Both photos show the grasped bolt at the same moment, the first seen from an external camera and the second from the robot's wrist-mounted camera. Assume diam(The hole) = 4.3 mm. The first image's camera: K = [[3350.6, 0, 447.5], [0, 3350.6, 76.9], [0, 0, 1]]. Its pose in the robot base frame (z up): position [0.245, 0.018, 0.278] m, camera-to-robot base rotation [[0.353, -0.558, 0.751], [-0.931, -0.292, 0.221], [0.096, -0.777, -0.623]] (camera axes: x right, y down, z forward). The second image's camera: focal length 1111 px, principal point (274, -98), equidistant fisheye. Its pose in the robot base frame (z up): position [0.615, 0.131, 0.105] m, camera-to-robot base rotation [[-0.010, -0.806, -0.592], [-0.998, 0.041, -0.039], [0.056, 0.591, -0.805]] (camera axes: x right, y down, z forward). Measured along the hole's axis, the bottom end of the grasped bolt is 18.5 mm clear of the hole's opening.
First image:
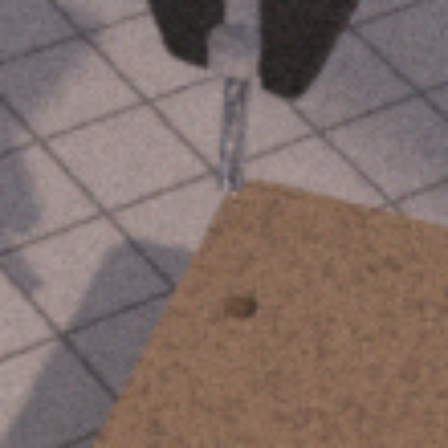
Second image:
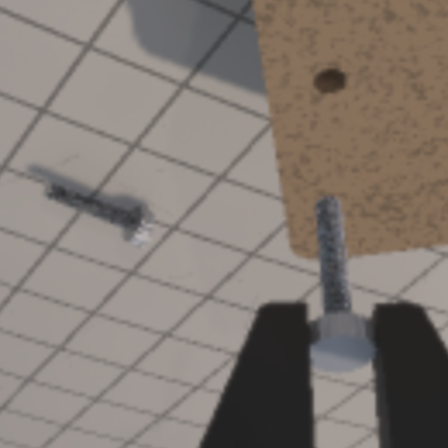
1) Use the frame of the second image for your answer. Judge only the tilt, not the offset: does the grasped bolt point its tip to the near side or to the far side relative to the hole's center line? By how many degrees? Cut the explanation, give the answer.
Far side, 3°
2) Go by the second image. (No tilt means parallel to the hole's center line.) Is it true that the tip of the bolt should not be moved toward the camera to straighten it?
No
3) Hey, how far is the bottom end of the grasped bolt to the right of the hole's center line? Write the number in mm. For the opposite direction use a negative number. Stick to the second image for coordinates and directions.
-2.0
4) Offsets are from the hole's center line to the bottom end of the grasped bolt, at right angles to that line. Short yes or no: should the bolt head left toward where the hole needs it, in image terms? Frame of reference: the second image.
No
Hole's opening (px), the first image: (239, 306)
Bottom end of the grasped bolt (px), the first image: (230, 187)
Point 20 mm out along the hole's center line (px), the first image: (249, 177)
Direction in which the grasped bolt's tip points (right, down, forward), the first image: [-0.09, 0.81, 0.57]
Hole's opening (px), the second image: (329, 81)
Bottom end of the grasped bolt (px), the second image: (328, 204)
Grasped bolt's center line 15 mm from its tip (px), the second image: (337, 311)
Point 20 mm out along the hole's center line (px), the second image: (346, 208)
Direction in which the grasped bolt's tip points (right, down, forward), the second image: [-0.03, -0.54, 0.84]
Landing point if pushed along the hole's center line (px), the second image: (314, 87)
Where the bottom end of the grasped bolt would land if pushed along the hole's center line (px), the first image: (221, 306)
